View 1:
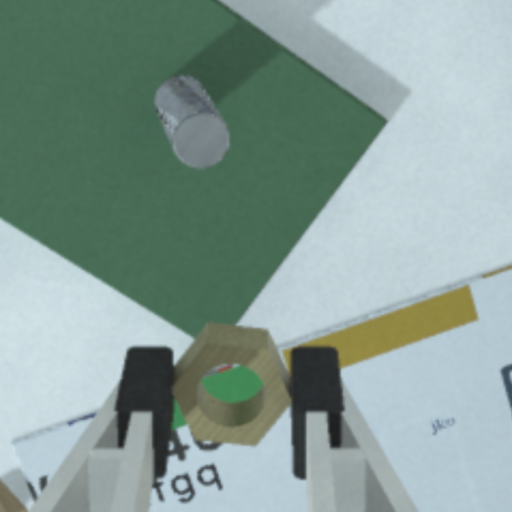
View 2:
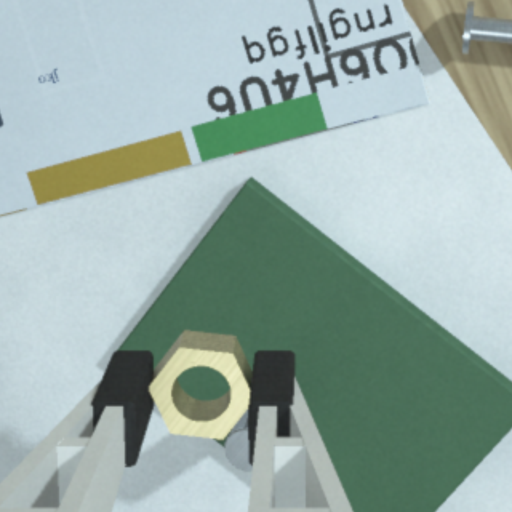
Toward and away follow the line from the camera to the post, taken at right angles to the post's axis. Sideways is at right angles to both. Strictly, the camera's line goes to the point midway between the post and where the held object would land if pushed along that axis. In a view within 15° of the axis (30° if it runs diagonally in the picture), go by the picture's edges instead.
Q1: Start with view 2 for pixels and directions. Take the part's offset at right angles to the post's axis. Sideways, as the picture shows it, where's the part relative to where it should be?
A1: Too far left
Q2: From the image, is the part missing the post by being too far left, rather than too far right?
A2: Yes
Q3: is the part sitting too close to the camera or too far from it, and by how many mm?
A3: too close to the camera, 20.6 mm
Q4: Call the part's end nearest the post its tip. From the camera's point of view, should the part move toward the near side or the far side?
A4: Toward the far side.
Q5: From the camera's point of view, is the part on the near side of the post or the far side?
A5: The near side.
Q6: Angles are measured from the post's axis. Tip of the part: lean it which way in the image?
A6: Right
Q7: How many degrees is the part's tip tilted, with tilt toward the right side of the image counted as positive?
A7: -9°
